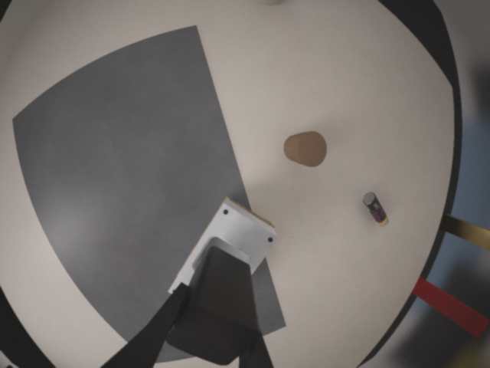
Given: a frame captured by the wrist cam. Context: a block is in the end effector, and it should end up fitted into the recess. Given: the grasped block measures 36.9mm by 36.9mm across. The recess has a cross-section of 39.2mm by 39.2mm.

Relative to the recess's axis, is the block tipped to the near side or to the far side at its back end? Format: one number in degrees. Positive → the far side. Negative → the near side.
0
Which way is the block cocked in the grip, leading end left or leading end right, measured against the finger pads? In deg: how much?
Left, 2°
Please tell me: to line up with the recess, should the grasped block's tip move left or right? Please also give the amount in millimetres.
Left, 1.6 mm
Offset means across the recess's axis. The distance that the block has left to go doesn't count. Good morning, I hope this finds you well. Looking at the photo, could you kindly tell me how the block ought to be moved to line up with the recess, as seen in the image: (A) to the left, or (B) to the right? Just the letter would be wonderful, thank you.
A
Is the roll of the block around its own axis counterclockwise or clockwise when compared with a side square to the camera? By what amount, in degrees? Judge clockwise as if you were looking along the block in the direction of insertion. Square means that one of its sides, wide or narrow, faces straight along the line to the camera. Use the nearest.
Clockwise, 22°
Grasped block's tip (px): [220, 272]
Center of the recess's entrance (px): [221, 263]
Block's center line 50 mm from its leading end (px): [214, 311]
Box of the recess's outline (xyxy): [192, 235, 251, 288]
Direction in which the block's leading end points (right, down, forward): [-0.04, -0.05, 1.00]
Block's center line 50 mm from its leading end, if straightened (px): [212, 310]
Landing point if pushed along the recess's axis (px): [223, 263]
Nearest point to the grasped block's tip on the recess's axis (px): [218, 273]
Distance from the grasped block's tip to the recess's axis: 1.8 mm
